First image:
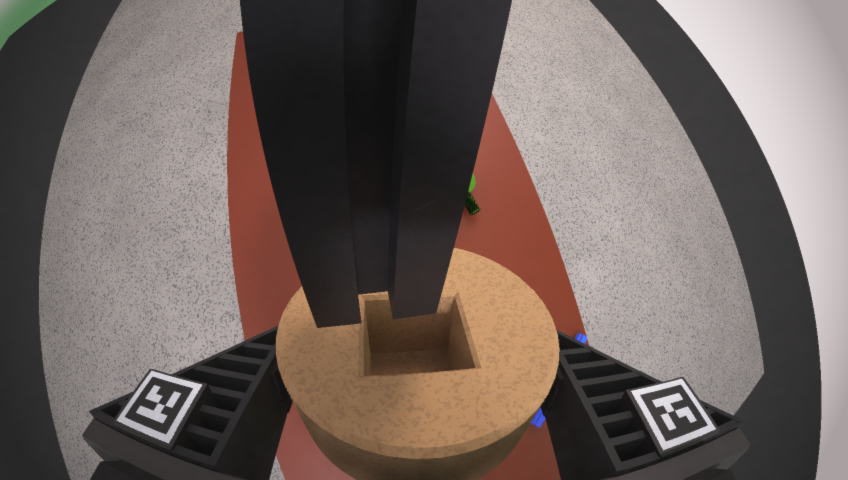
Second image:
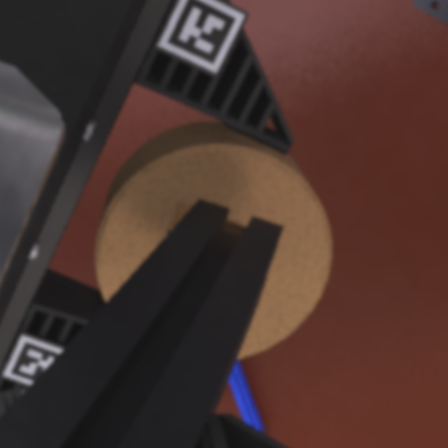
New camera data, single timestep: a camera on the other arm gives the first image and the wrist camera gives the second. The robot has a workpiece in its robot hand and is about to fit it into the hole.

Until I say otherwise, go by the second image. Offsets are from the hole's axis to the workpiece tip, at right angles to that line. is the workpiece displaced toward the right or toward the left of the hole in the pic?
toward the right
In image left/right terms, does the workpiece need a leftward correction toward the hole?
Yes
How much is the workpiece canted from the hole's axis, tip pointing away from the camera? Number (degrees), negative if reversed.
7
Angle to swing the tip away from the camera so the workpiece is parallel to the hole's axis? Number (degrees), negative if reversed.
-7
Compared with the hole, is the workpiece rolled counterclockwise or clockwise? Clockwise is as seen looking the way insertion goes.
Counterclockwise
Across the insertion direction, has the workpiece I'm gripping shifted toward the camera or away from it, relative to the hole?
It has shifted toward the camera.
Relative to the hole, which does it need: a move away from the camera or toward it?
away
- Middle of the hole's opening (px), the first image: [414, 329]
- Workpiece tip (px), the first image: [369, 272]
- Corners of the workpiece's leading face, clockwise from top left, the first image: [314, 237], [413, 227], [436, 313], [317, 328]
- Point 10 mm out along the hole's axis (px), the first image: [415, 292]
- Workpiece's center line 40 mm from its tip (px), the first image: [368, 40]
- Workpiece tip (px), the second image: [229, 252]
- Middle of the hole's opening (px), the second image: [204, 255]
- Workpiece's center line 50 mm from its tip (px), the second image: [168, 357]
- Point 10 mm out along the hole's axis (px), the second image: [207, 273]
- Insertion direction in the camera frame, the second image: [0.11, -0.39, 0.91]
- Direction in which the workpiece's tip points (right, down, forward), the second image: [0.40, -0.31, 0.86]
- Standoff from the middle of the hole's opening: 13.4 mm
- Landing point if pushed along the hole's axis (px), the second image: [224, 229]
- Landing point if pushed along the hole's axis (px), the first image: [373, 324]
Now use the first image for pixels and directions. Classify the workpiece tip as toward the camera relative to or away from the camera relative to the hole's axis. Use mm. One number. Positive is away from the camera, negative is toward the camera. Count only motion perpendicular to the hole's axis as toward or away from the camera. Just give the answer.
1.8
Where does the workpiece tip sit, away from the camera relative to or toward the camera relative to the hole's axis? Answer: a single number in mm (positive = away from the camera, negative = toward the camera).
1.8
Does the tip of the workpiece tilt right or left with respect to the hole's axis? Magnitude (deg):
Left, 2°
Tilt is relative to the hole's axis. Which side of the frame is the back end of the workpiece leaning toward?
Right
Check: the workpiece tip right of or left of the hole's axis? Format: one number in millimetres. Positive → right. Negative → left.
-8.3
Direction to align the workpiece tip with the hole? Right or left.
Right
